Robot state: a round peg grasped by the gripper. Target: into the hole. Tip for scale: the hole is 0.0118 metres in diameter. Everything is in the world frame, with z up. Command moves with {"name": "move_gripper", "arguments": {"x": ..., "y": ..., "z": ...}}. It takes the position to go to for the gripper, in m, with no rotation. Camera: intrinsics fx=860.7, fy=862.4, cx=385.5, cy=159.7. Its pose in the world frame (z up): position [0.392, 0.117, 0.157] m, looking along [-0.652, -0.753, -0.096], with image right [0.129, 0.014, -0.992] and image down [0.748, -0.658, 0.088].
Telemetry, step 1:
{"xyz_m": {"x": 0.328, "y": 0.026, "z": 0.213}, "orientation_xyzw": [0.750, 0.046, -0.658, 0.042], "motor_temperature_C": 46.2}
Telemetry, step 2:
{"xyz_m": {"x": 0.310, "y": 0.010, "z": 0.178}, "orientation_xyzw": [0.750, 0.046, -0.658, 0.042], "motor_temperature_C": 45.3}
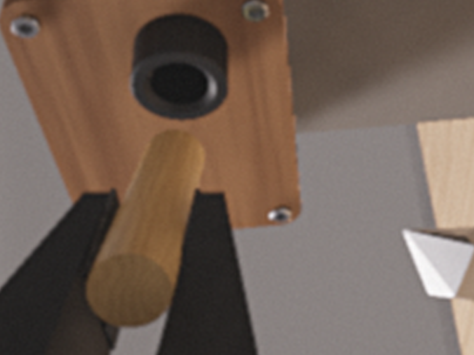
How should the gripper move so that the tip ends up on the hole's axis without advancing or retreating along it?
{"name": "move_gripper", "arguments": {"x": 0.310, "y": 0.006, "z": 0.178}}
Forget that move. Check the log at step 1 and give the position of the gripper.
{"x": 0.328, "y": 0.026, "z": 0.213}
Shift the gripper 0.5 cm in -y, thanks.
{"name": "move_gripper", "arguments": {"x": 0.310, "y": 0.005, "z": 0.178}}
